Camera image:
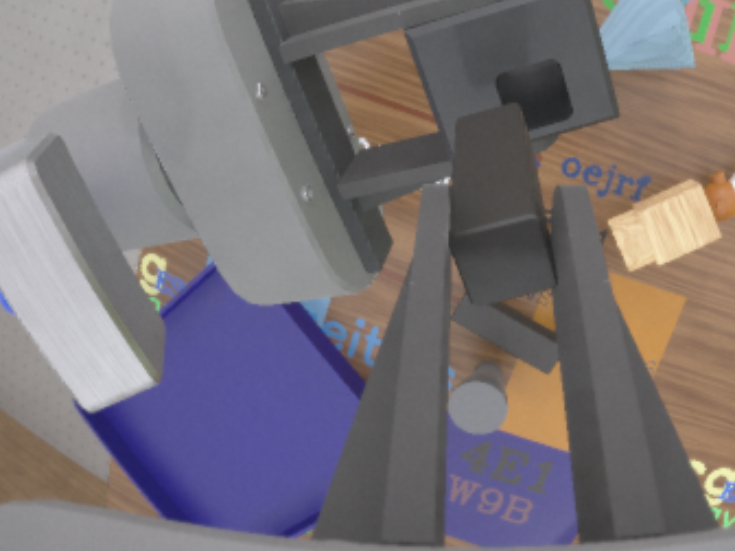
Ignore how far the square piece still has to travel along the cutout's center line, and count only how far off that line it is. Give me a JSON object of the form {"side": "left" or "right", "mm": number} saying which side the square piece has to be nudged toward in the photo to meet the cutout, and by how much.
{"side": "right", "mm": 11.5}
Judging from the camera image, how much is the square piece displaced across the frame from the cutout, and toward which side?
11.5 mm toward the left
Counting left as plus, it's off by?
11.5 mm
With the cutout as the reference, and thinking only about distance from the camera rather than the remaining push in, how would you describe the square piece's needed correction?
Closer to the camera
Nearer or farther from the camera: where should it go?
nearer
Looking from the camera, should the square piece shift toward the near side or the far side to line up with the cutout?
Near side
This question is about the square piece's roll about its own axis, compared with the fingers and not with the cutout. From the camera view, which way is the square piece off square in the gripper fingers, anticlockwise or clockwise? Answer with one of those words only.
anticlockwise
